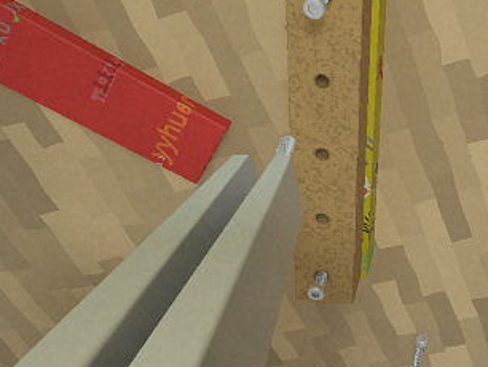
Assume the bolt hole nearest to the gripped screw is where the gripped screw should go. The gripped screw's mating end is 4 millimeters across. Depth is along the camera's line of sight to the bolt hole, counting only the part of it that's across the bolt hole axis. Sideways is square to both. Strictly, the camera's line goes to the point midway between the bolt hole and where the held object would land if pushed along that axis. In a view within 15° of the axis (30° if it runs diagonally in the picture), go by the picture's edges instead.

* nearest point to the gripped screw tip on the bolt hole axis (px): [286, 142]
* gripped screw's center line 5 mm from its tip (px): [284, 150]
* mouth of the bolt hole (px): [321, 83]
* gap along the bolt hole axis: 40.8 mm
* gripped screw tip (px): [288, 141]
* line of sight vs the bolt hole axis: 27 degrees
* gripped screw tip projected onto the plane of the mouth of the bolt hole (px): [322, 82]
